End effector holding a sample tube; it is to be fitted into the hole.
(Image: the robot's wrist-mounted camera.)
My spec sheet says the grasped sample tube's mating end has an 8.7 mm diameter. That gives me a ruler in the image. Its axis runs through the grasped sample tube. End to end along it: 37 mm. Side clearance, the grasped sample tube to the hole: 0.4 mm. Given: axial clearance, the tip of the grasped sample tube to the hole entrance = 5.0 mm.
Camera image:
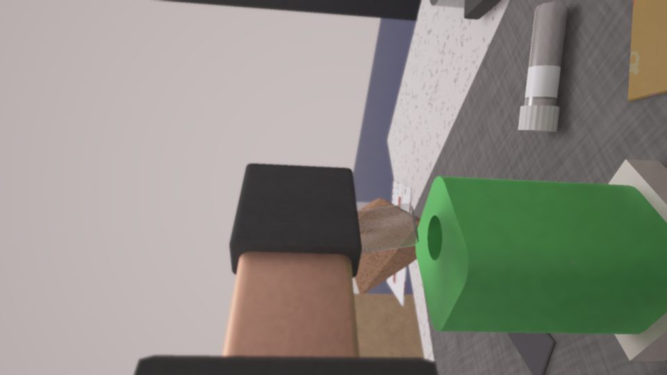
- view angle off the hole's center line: 71.4°
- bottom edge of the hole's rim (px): (434, 260)
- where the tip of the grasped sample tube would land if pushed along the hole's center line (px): (438, 224)
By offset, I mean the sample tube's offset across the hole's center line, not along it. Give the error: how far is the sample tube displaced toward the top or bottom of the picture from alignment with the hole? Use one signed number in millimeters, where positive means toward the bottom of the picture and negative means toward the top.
-2.8 mm
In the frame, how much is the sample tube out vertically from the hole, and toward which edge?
2.8 mm, toward the top edge
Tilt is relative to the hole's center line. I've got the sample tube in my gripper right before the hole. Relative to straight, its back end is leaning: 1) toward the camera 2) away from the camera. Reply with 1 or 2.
2
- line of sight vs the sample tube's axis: 85.2°
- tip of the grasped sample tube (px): (414, 223)
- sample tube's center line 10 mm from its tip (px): (366, 231)
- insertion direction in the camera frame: [1.00, 0.04, 0.08]
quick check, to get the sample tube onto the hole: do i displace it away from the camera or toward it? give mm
away from the camera, 2.6 mm
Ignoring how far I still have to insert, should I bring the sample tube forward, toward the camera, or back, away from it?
I should bring it back.
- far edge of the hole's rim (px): (427, 237)
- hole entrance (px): (434, 237)
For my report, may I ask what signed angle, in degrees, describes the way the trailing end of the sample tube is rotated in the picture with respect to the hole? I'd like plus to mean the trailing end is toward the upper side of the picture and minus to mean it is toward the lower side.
-11.1°
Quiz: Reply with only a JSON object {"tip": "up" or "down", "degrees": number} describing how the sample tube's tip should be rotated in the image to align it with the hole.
{"tip": "down", "degrees": 11.1}
